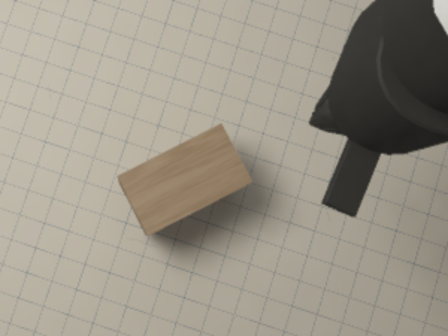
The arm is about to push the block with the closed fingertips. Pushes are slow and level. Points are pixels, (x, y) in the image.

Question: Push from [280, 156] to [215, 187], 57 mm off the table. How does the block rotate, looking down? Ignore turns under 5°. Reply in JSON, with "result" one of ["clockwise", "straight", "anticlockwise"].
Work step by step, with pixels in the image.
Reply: In the image, it goes mostly left.
The center of mass is at [181, 182]. Projected to the push's height, it's at [184, 179].
The push's line passes below the center of mass.
Pushing left, below the center of mass, turns it clockwise.
Answer: {"result": "clockwise"}
